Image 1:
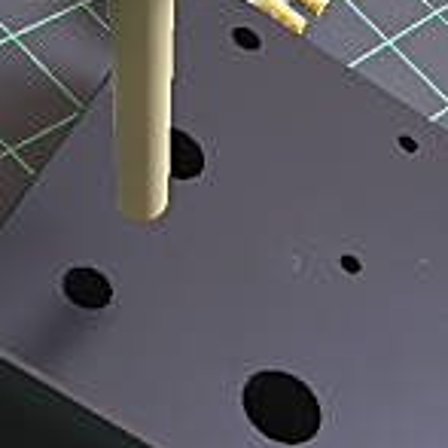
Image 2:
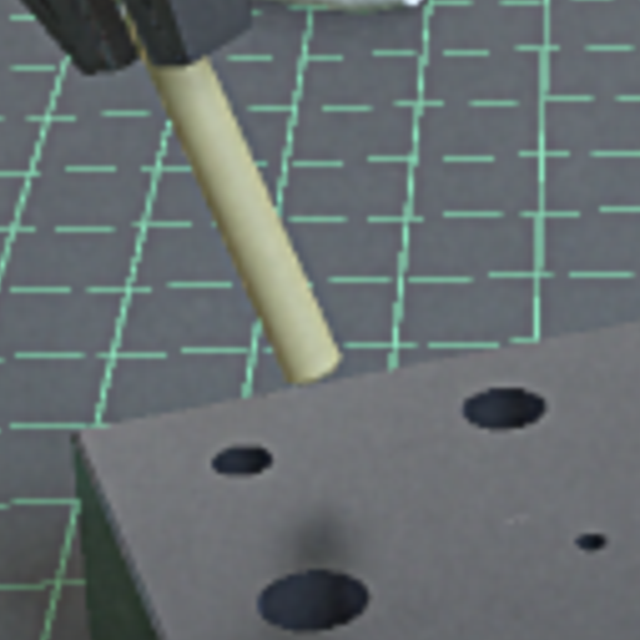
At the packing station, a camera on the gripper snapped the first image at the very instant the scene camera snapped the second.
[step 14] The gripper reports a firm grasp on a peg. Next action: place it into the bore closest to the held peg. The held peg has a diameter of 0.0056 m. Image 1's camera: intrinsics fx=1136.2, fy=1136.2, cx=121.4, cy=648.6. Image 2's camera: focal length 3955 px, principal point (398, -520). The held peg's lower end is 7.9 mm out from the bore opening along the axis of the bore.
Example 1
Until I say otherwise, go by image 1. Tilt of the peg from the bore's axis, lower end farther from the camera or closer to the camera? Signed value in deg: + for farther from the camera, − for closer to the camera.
+16
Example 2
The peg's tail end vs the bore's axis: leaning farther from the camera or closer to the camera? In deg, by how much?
Closer, 16 deg
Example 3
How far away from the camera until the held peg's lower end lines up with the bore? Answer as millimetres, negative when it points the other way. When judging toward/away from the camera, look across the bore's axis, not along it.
-7.3
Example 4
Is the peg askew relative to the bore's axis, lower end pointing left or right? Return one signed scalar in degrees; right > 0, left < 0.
+15
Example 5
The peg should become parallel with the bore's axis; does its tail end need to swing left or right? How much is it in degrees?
Right, 15 deg
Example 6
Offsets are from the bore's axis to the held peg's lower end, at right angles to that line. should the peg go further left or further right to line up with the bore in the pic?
further left
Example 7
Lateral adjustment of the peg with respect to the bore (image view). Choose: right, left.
Left
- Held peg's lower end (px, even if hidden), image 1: (142, 201)
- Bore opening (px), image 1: (87, 287)
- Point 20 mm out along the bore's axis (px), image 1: (146, 156)
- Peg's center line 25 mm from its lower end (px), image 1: (141, 30)
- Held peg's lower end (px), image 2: (315, 373)
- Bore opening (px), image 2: (242, 460)
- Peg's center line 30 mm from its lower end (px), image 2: (187, 87)
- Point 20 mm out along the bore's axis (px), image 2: (227, 268)
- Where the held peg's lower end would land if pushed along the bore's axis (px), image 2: (320, 449)
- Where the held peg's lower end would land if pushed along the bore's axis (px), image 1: (119, 249)
